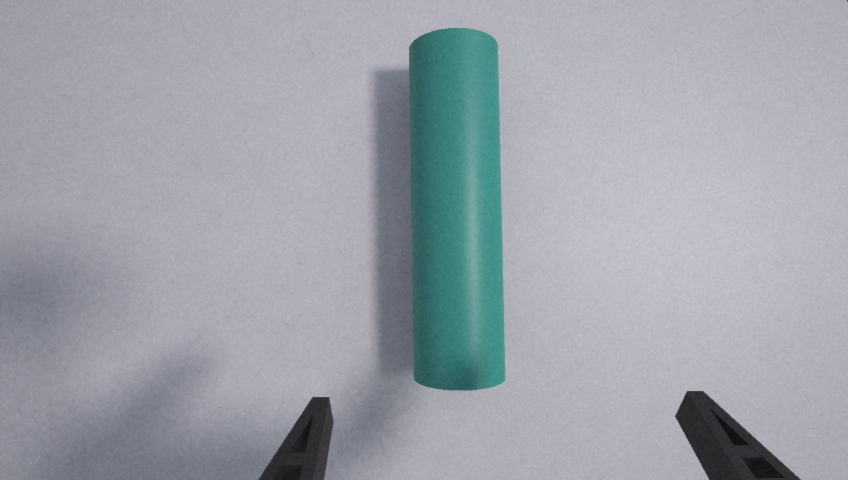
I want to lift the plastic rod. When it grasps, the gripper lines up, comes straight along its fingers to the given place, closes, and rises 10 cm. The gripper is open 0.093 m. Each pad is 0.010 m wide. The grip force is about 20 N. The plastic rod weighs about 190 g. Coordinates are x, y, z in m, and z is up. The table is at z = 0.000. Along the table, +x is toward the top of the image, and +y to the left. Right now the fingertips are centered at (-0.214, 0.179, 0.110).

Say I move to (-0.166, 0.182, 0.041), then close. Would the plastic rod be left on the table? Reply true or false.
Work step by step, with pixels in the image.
Open fingertips: (355, 240) and (575, 237)
Their height above the table: 0.041 m
Way in: clear.
The fingers overlap it by 0.005 m from their tips.
They meet a corner or a slope.
That's too steep for friction to hold.
Answer: true
